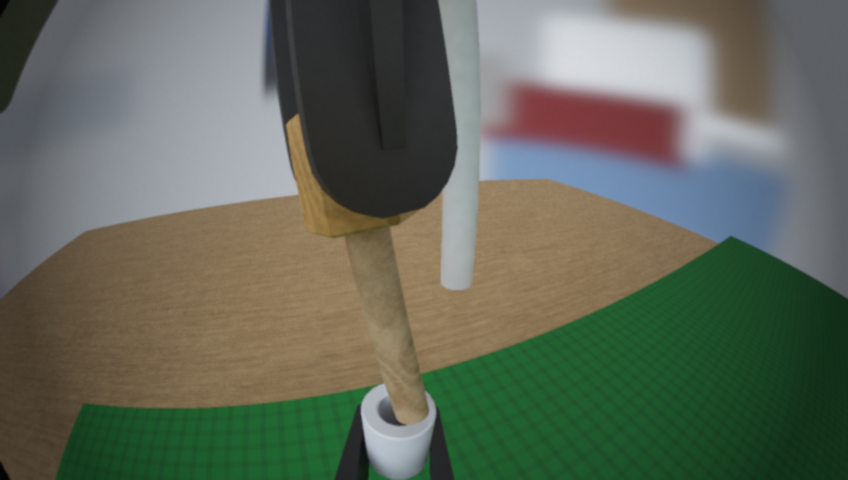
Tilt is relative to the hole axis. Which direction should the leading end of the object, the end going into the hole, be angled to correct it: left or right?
left

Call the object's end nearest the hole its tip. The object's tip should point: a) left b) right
a

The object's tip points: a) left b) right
b

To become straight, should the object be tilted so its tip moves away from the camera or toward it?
It should be tilted so its tip moves away from the camera.

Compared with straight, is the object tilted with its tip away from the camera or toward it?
It's tilted with its tip toward the camera.

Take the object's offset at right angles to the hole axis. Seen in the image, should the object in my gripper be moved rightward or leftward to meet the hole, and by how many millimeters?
Leftward, 3.2 mm

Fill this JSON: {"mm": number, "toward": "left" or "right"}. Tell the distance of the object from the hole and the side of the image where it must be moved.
{"mm": 3.2, "toward": "left"}

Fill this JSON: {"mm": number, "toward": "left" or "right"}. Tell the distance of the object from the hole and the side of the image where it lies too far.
{"mm": 3.2, "toward": "right"}

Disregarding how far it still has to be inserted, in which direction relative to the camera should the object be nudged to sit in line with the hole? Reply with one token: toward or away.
away
